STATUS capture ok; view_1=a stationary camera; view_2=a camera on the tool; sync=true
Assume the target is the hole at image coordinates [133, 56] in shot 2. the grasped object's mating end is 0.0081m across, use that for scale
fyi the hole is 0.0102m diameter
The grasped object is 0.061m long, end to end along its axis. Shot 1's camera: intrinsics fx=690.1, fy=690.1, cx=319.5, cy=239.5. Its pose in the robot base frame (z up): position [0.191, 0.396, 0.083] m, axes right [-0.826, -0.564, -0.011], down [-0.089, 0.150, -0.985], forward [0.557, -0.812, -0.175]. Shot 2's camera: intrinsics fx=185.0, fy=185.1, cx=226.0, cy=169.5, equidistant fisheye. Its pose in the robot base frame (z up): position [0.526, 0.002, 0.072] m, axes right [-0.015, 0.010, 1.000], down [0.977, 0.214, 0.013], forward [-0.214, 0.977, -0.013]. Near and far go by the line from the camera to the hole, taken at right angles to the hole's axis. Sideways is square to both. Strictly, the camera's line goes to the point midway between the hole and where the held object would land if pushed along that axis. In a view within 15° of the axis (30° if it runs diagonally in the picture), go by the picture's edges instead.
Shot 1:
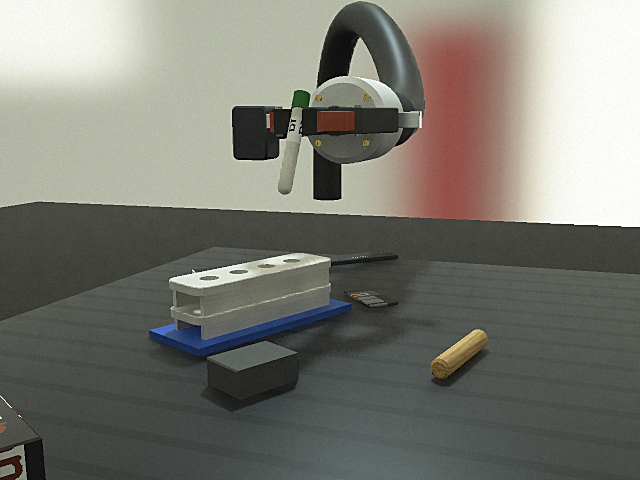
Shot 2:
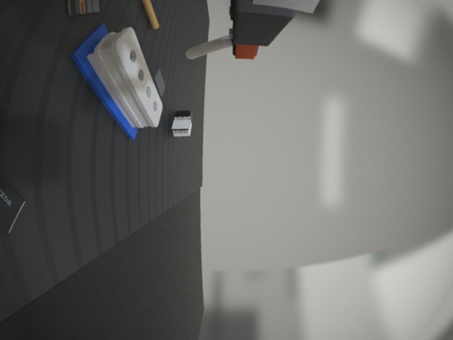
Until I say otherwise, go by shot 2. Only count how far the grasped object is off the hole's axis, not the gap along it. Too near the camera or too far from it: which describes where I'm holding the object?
Too far from it.
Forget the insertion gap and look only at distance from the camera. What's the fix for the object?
Move it toward the camera.
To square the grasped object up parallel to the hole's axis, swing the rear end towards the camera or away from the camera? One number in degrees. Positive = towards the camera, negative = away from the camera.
-21
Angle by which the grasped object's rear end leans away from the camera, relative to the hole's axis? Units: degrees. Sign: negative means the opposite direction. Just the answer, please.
-21
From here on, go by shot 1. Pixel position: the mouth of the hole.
(291, 260)
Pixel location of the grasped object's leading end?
(283, 194)
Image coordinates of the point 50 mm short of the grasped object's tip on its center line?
(299, 111)
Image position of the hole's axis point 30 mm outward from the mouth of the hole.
(290, 208)
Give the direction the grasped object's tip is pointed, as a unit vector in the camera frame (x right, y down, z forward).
[-0.16, 0.96, -0.24]
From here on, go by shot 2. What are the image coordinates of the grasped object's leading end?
(187, 55)
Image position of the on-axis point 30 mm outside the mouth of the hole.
(171, 49)
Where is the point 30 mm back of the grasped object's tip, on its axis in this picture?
(224, 42)
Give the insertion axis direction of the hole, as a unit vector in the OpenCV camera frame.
[-1.00, -0.01, 0.01]
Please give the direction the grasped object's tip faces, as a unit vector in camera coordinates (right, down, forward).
[-0.89, 0.00, 0.45]
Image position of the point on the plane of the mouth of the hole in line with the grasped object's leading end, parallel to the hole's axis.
(137, 62)
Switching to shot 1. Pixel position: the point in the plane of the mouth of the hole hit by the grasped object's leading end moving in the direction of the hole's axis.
(285, 263)
